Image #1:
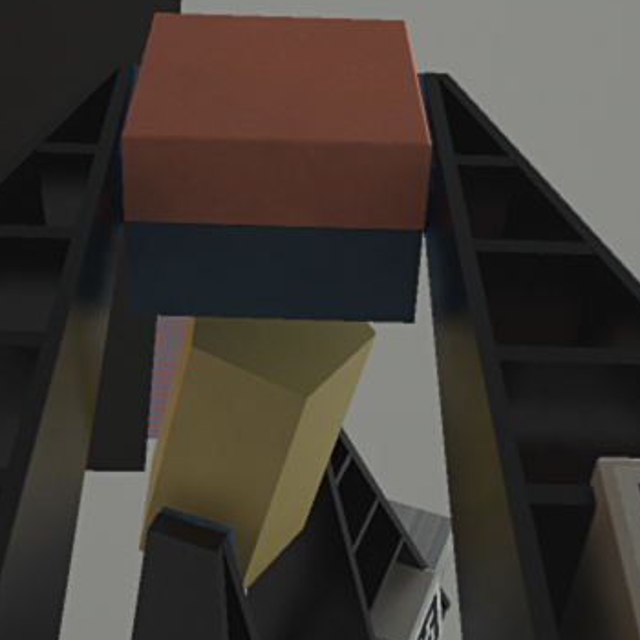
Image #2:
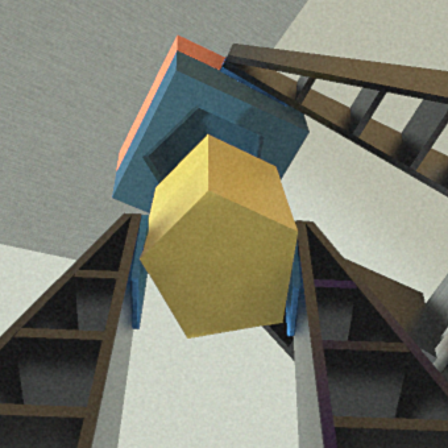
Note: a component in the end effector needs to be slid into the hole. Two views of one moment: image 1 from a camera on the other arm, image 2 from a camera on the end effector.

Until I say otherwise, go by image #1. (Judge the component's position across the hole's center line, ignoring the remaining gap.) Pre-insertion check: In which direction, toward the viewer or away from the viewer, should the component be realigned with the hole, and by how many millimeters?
Away from the viewer, 2.5 mm
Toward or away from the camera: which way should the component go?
Away from the camera
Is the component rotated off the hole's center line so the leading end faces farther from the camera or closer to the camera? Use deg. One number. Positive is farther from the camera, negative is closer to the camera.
-7
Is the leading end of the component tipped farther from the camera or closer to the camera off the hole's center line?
Closer
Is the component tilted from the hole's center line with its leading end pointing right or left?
Right
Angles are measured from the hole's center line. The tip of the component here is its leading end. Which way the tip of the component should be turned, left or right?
It should be turned to the left.
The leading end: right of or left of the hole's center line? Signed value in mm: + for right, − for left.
0.9
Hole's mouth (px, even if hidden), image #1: (273,237)
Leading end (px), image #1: (278,314)
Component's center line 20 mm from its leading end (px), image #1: (247,415)
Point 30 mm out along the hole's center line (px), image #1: (268,415)
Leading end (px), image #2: (219,195)
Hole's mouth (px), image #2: (209,165)
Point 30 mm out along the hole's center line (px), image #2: (213,238)
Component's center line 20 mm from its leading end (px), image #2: (221,225)
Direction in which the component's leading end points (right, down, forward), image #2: [-0.04, -0.26, 0.96]
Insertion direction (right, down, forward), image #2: [-0.06, -0.47, 0.88]
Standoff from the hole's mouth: 10.3 mm
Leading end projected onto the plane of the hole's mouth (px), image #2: (217,173)
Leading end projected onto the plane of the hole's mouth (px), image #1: (280,249)
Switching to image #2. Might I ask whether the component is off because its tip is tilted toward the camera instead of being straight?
No
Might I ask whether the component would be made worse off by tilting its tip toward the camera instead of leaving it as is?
No
